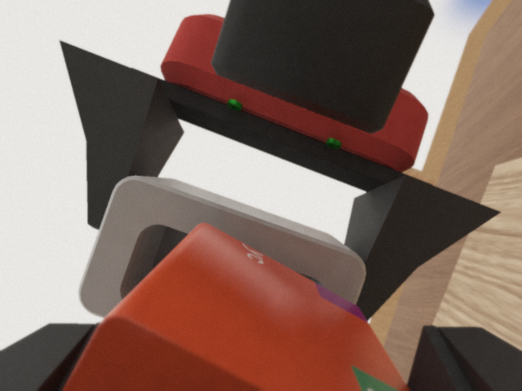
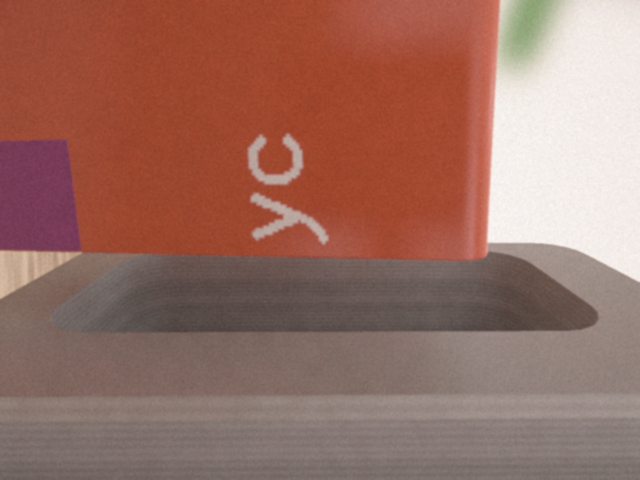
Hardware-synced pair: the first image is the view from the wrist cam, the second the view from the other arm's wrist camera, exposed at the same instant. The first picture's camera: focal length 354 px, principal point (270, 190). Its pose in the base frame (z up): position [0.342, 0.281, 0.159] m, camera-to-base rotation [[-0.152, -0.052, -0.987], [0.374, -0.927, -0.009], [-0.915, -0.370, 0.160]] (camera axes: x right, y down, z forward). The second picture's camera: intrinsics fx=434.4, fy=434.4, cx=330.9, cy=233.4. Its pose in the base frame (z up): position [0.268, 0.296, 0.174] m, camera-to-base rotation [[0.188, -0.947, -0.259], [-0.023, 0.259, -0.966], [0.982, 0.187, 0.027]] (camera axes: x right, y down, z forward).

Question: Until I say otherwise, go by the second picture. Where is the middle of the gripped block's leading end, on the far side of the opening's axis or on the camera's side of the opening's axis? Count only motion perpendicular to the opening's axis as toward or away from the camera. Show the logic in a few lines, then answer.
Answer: The second picture: leading end at (226, 234), opening at (326, 281)
The first picture: leading end at (266, 294), opening at (224, 294)
Let g be the gap along the axis, d the offset away from the second picture's camera, and s the offset to the right in the second picture
s ≈ -10.3 mm
In the second picture it looks 4.5 mm out along the axis: 0.93 g + 0.36 d + 0.04 s = 4.5
In the first picture it looks -3.3 mm out along the axis: 0.31 g + 0.94 d + 0.1 s = -3.3
Solving: g = 7.1 mm, d = -4.8 mm
=> Camera's side

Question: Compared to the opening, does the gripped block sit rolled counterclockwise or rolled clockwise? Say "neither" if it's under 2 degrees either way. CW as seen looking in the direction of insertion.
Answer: Clockwise

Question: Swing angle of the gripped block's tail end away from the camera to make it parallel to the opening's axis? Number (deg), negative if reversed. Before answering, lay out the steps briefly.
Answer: Leading end at (226, 234)
10 mm back along its center line: (219, 128)
If it were straight, that would be at (219, 128)
The difference has a component of 1.1 px away from the camera
At about 1.41 px/mm, that's 1.1 / 1.41 = 0.8 mm
Its tail end leans asin(0.8 / 10) = 5° that way, so its leading end points towards the camera
=> -5

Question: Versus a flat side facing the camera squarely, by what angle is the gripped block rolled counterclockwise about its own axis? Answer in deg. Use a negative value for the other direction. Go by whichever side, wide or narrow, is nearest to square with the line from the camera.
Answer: -23

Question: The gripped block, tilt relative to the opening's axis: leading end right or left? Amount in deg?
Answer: Right, 1 degree

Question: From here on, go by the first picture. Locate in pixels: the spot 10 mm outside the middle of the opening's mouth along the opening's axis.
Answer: (219, 307)

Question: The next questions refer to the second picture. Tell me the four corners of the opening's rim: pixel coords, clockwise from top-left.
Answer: (20, 332), (136, 250), (513, 250), (627, 330)

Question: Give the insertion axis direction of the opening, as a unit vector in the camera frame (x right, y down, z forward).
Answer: [-0.01, 0.97, 0.26]

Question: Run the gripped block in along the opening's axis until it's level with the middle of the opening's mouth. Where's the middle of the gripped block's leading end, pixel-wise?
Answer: (230, 302)

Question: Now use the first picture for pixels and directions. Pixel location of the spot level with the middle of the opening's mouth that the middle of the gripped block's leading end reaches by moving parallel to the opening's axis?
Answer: (266, 286)

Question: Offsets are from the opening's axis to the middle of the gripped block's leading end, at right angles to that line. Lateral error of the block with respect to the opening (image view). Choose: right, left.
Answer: Right
